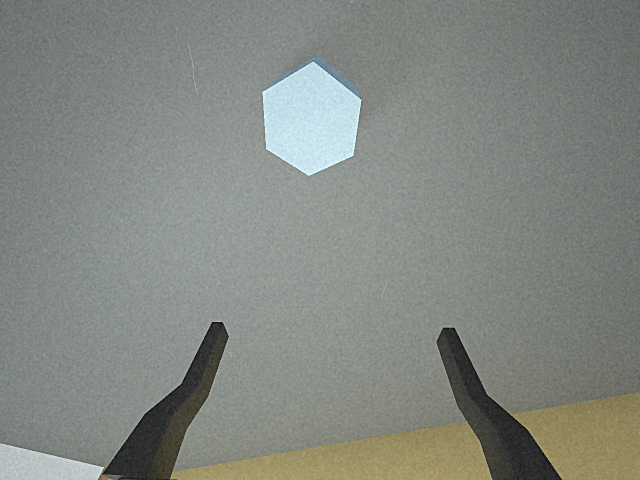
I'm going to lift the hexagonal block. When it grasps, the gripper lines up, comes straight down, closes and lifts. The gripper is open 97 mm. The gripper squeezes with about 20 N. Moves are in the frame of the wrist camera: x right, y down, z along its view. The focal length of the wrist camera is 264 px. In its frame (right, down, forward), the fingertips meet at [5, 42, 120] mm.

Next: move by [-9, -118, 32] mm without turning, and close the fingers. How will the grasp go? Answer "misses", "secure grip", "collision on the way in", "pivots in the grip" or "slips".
secure grip

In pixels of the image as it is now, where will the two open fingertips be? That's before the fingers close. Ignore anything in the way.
[230, 109] and [399, 107]

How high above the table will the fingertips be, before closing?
26 mm

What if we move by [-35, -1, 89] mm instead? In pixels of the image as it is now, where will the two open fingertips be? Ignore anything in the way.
[221, 290] and [343, 292]

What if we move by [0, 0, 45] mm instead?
[251, 305] and [406, 308]

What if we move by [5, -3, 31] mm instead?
[254, 307] and [423, 310]

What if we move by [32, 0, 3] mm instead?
[296, 327] and [507, 333]

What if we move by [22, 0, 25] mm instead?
[282, 314] and [459, 318]

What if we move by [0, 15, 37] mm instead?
[248, 333] and [410, 338]

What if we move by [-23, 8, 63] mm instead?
[225, 309] and [364, 312]

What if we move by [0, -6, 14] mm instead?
[235, 309] and [426, 313]
